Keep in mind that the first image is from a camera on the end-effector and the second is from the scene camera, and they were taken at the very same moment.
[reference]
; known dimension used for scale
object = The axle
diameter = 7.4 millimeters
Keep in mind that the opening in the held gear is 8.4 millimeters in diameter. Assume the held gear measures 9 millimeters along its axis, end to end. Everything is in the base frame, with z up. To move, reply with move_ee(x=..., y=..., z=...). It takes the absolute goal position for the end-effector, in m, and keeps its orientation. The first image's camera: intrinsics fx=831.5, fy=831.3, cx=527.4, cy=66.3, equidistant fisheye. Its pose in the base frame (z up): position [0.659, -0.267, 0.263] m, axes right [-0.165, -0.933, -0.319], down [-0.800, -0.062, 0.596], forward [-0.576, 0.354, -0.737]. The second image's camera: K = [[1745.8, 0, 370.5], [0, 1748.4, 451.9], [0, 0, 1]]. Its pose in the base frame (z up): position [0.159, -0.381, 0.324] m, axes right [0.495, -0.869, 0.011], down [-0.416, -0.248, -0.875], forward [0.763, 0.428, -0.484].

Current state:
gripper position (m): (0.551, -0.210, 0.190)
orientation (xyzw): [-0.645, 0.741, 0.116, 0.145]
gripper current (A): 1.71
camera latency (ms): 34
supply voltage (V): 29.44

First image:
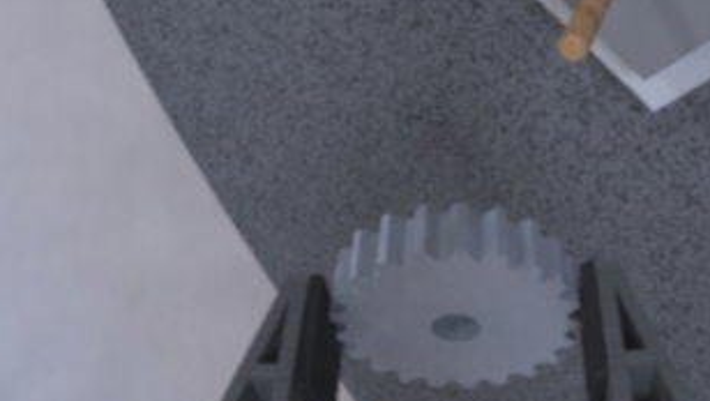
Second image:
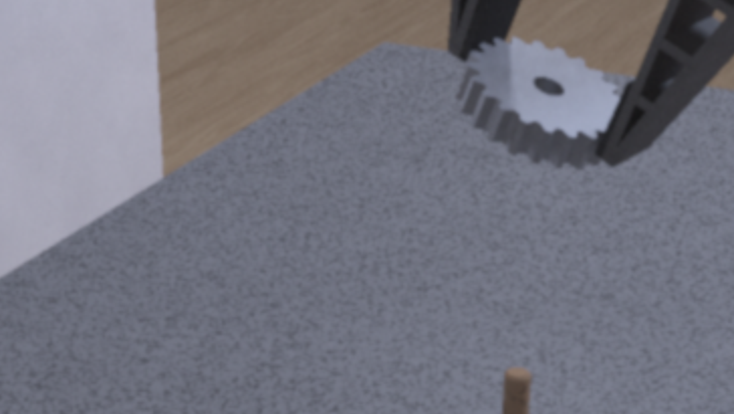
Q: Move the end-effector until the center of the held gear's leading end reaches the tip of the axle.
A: move_ee(x=0.550, y=-0.210, z=0.119)
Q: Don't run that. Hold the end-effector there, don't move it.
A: move_ee(x=0.551, y=-0.210, z=0.190)
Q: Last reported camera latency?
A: 34 ms
